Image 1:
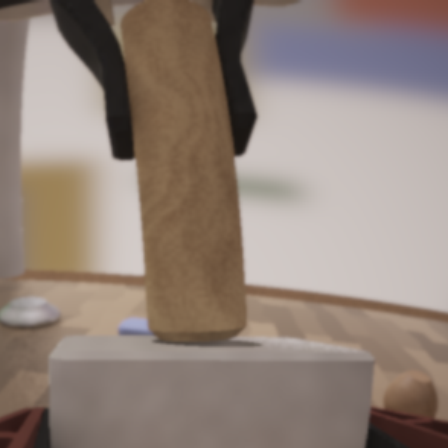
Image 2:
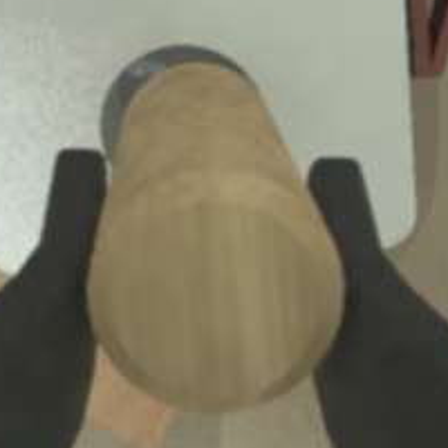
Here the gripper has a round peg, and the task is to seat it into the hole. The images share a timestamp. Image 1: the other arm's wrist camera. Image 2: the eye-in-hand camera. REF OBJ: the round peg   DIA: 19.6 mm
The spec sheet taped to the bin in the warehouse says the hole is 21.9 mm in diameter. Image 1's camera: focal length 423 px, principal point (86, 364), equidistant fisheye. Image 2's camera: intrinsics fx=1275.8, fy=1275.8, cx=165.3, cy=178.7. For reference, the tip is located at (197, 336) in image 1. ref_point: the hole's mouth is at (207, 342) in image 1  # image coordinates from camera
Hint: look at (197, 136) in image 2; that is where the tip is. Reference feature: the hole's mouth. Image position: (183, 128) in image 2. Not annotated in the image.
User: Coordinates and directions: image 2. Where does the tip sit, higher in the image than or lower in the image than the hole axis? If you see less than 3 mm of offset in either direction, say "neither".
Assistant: neither
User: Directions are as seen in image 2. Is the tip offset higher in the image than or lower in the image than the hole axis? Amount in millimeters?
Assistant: Lower, 0.8 mm
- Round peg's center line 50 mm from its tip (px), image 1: (176, 94)
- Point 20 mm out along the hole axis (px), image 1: (207, 239)
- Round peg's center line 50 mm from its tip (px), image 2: (208, 232)
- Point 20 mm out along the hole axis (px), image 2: (174, 166)
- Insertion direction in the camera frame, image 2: [0.07, -0.26, 0.96]
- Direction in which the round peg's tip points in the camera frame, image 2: [0.00, -0.21, 0.98]
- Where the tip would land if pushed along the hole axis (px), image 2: (197, 134)
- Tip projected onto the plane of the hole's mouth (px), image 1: (197, 341)
